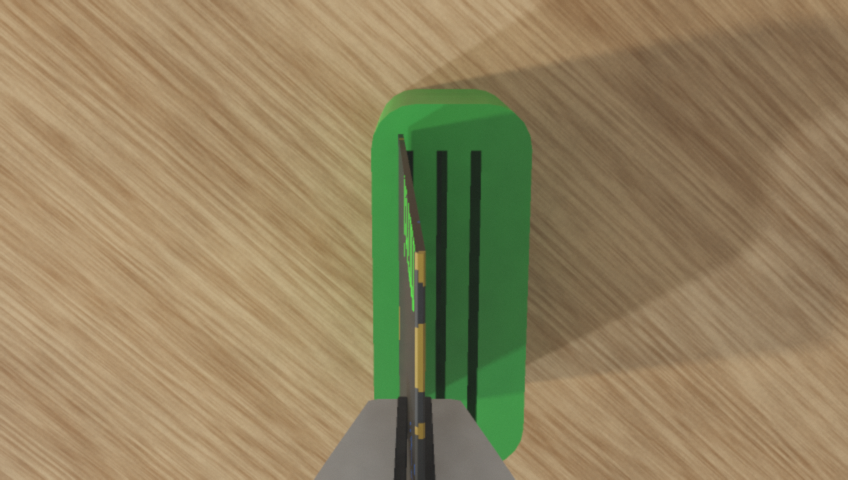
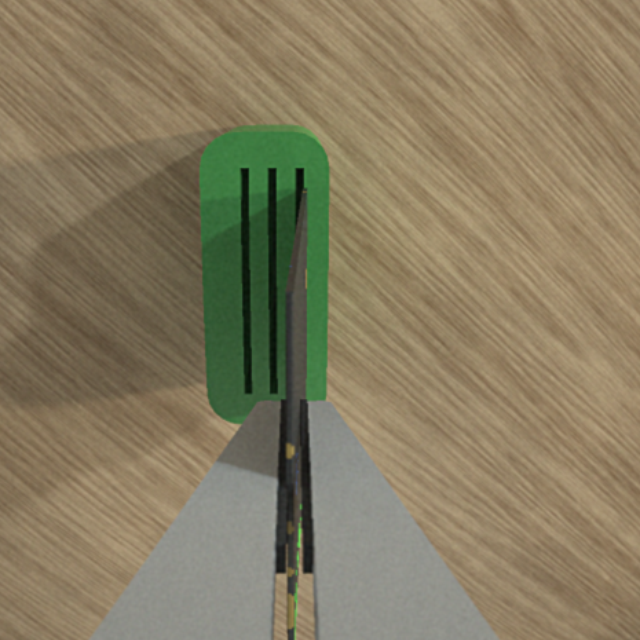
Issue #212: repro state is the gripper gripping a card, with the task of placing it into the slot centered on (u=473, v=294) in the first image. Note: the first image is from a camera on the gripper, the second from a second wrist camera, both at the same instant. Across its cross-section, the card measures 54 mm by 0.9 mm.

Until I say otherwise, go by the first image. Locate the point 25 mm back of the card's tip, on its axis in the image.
x=404, y=320
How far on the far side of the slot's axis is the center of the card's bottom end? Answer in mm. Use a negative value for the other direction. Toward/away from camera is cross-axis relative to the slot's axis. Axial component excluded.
-5.0
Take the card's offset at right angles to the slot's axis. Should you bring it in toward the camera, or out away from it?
Out away from it
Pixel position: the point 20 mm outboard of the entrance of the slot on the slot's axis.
x=481, y=330
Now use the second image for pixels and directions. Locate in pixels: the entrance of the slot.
x=246, y=286
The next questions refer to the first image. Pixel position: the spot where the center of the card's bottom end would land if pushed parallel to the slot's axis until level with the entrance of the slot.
x=401, y=275
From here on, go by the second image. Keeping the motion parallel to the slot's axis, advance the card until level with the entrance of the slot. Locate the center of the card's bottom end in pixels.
x=305, y=301
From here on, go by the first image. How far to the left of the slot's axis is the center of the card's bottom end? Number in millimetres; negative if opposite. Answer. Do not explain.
+13.4
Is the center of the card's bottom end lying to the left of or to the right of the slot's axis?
Left
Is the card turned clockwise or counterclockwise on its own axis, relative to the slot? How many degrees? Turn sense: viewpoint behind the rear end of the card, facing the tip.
0°
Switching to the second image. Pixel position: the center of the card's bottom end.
x=305, y=302
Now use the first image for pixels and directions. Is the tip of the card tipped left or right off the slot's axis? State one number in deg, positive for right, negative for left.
-2
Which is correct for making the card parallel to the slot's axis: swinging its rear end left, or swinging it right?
Left
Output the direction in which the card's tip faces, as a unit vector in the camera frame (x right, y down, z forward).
[-0.04, -0.23, 0.97]
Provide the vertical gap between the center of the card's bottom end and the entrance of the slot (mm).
1.1
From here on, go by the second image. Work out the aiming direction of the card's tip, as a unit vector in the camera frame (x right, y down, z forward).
[0.04, -0.25, 0.97]
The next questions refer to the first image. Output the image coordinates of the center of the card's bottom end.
x=401, y=277
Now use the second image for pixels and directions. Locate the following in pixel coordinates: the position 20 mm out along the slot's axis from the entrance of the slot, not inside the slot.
x=239, y=311
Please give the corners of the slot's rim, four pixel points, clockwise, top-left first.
x=240, y=169, x=248, y=169, x=252, y=392, x=244, y=392
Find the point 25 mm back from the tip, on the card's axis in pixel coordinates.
x=302, y=338
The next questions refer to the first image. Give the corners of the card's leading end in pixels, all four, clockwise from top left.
x=398, y=141, x=403, y=141, x=403, y=404, x=399, y=404
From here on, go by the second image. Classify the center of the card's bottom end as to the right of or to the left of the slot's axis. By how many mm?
14.1 mm right
